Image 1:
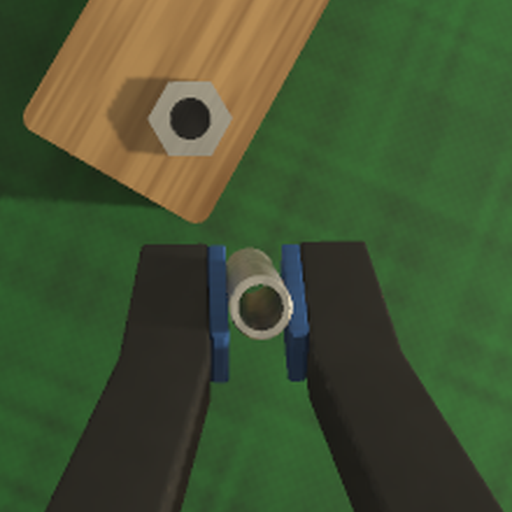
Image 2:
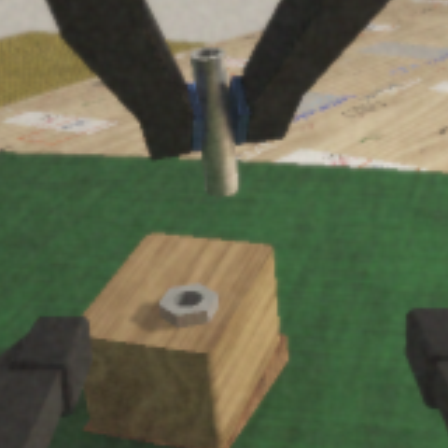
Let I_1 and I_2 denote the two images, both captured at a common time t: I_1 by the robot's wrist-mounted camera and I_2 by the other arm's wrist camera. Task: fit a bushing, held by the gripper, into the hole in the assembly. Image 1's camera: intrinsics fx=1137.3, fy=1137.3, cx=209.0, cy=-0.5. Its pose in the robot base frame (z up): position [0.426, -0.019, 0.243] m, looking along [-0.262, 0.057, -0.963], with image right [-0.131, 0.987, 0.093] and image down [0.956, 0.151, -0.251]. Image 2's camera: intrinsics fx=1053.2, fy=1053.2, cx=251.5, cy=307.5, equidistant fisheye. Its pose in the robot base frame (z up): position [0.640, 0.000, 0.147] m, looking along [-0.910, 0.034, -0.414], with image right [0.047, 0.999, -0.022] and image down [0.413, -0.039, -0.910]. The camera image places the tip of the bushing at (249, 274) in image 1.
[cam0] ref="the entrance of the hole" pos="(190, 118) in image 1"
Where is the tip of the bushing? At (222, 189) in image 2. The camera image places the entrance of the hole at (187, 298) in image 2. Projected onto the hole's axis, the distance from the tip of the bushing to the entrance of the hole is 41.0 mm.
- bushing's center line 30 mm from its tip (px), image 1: (260, 305)
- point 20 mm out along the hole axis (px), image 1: (189, 117)
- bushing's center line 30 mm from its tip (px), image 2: (208, 60)
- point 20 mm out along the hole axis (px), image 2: (179, 231)
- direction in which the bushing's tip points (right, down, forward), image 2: [0.08, 0.83, 0.55]
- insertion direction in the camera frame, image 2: [0.07, 0.83, 0.55]
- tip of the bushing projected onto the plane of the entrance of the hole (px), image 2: (237, 342)
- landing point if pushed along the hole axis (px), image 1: (238, 245)
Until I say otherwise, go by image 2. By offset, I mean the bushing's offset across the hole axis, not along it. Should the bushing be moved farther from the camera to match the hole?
Yes
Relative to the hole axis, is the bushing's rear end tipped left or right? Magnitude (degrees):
0°
